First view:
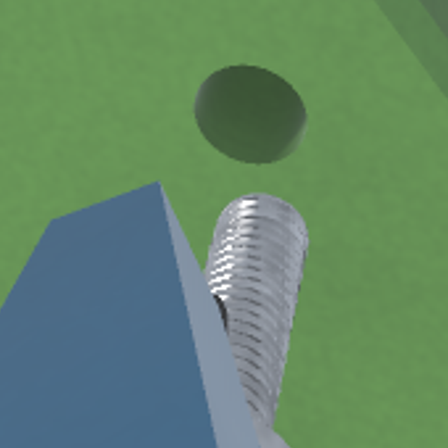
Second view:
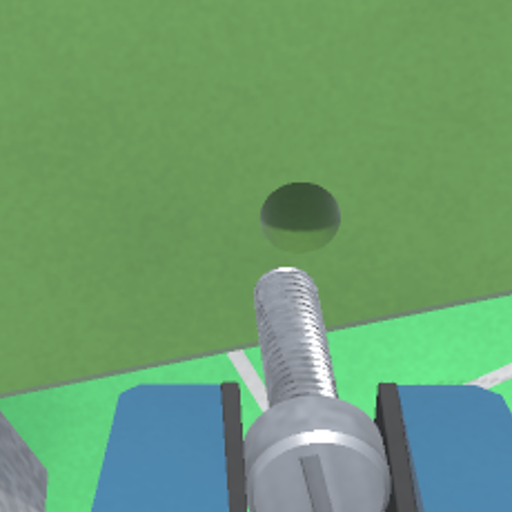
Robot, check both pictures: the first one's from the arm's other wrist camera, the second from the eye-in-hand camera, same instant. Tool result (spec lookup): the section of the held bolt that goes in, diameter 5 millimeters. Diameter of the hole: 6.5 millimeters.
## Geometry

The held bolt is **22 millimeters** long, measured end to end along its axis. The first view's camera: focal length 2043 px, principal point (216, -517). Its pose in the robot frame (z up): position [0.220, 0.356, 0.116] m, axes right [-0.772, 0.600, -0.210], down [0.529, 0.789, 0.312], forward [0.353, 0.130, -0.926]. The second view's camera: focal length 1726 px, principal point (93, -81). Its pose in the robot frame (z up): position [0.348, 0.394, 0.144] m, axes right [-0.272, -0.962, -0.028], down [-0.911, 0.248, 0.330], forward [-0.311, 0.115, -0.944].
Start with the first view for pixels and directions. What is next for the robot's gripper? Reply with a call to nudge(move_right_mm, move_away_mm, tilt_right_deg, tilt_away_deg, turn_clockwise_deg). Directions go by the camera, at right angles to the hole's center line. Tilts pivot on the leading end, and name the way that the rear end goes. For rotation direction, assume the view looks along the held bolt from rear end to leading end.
nudge(-2.5, -0.4, -2, 3, 0)
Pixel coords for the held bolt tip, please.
(263, 231)
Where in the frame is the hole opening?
(250, 114)
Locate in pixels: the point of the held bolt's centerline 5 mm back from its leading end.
(248, 293)
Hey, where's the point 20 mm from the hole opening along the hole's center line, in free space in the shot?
(167, 368)
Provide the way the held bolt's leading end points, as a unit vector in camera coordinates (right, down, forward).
[0.16, -0.27, 0.95]
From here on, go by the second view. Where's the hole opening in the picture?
(300, 218)
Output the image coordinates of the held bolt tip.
(285, 292)
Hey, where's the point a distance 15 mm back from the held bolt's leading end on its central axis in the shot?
(306, 420)
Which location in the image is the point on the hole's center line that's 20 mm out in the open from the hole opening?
(324, 359)
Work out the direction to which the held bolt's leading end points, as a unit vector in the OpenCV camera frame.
[0.00, -0.39, 0.92]
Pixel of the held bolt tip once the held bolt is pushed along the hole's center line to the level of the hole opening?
(277, 237)
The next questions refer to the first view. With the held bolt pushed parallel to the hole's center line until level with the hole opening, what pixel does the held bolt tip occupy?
(290, 135)
